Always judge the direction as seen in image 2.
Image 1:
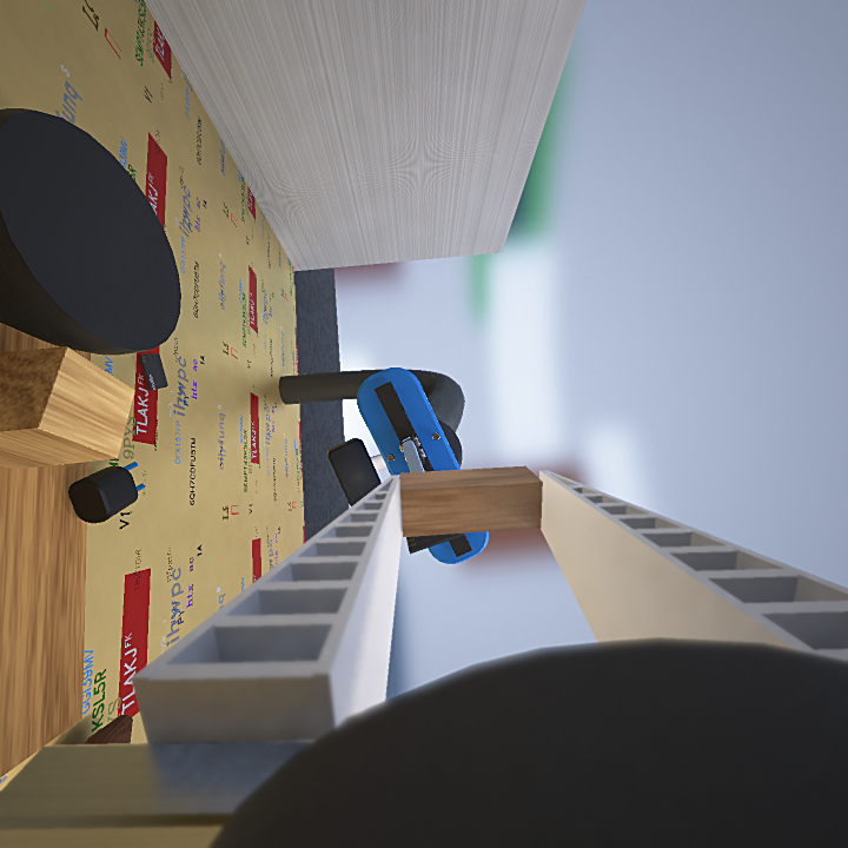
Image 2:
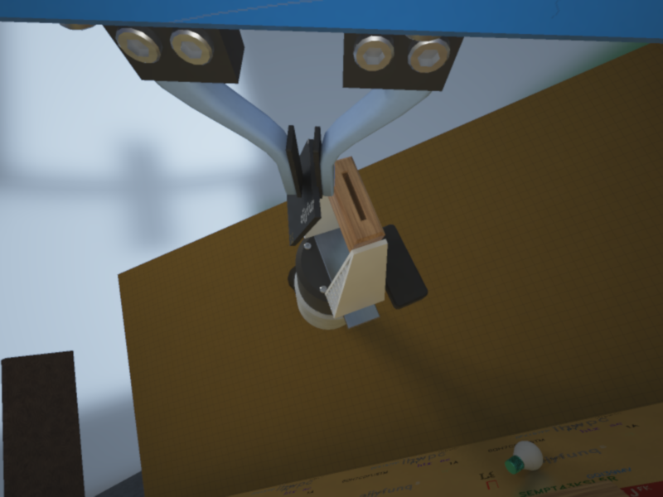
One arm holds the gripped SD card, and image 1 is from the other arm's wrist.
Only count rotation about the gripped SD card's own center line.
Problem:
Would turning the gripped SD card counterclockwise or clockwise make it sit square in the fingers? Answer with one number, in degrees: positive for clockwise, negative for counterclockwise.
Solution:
9
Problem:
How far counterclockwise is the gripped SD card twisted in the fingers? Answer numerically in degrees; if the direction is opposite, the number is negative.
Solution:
9
